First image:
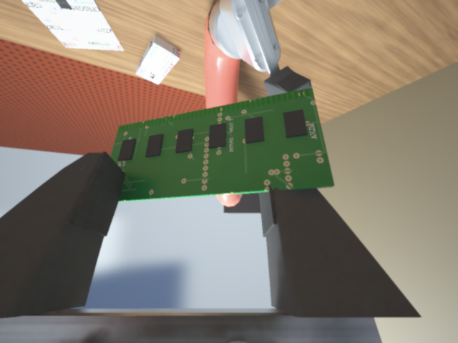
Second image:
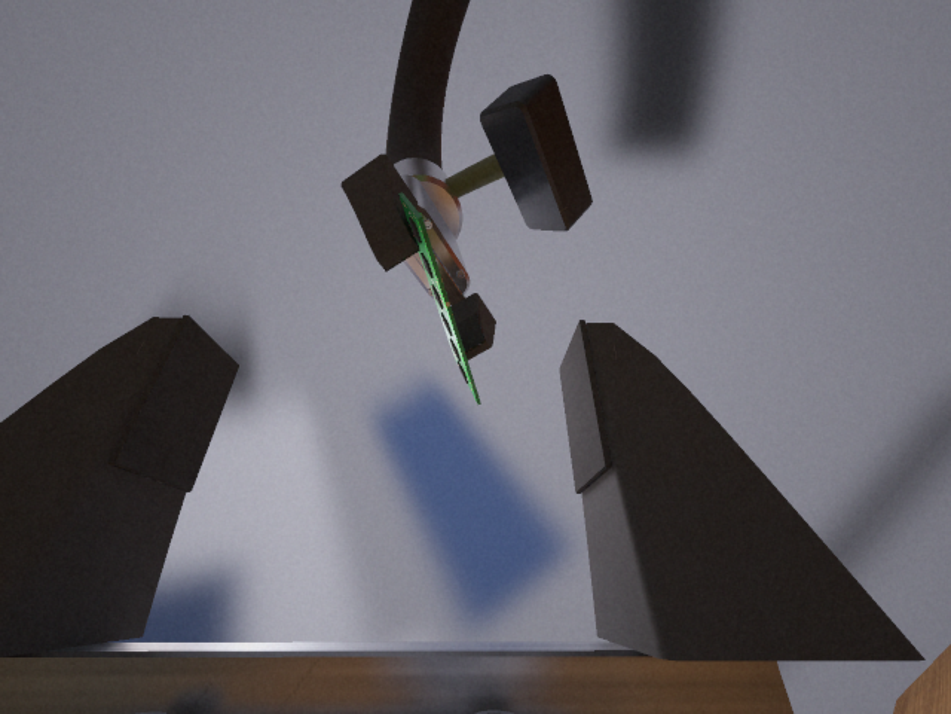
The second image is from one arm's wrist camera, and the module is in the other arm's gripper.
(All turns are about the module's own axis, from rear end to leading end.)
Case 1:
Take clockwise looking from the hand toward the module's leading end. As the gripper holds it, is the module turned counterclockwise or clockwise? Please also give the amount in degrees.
17 degrees counterclockwise

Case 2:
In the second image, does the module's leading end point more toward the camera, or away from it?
toward
